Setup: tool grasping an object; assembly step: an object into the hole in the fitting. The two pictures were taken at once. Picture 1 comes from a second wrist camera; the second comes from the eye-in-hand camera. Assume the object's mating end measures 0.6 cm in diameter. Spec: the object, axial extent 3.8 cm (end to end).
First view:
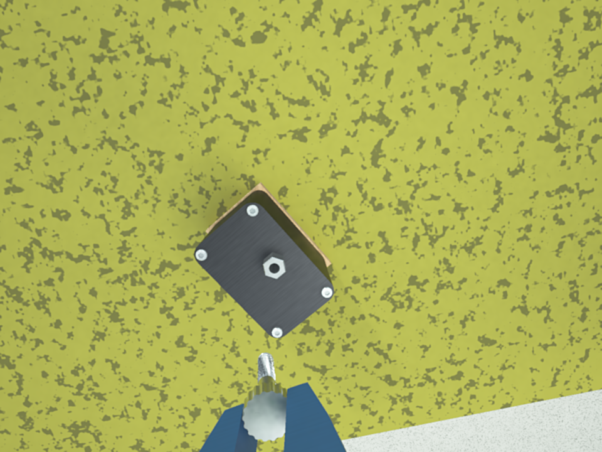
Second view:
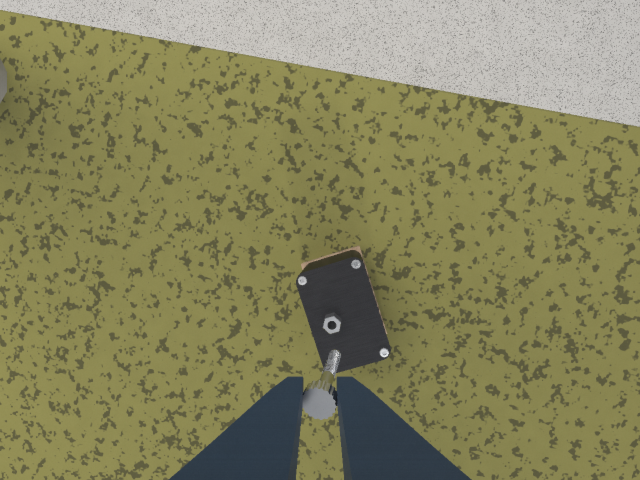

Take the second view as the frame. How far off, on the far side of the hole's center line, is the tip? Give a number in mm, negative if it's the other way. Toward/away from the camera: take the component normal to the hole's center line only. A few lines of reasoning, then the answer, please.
The second view: tip at (335, 354), hole at (331, 325)
The first view: tip at (265, 359), hole at (274, 268)
Let g be the gap along the axis, d the offset away from the second view's camera, and s the offset to the right in the second view
s ≈ 3.9 mm
In the second view it looks 13.9 mm out along the axis: 0.3 g + 0.95 d - 0.02 s = 13.9
In the first view it looks 34.8 mm out along the axis: 0.34 g - 0.87 d + 0.36 s = 34.8
Solving: g = 75.1 mm, d = -9.0 mm
Answer: -9.0

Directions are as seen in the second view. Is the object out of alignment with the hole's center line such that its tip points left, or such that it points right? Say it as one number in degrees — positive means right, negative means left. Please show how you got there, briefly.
Tip at (335, 354)
30 mm back along its center line: (322, 391)
If it were straight, that would be at (332, 382)
The difference has a component of 9.2 px left
At about 2.41 px/mm, that's 9.2 / 2.41 = 3.8 mm
Its back end leans asin(3.8 / 30) = 7° that way, so its tip points right
Answer: +7

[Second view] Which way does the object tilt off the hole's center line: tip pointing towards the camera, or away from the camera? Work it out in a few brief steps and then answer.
Tip at (335, 354)
30 mm back along its center line: (322, 391)
If it were straight, that would be at (332, 382)
The difference has a component of 10.7 px away from the camera
At about 2.31 px/mm, that's 10.7 / 2.31 = 4.6 mm
Its back end leans asin(4.6 / 30) = 9° that way, so its tip points towards the camera
Answer: Towards
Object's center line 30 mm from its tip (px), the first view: (267, 400)
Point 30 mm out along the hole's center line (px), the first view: (272, 289)
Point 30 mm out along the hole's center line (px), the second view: (329, 340)
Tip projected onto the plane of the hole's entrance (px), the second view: (338, 313)
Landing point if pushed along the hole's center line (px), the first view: (272, 284)

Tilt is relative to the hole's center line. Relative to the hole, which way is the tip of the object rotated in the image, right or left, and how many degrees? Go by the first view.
Left, 3 degrees

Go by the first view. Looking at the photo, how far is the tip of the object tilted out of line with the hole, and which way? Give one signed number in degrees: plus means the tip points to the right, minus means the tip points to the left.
-3°
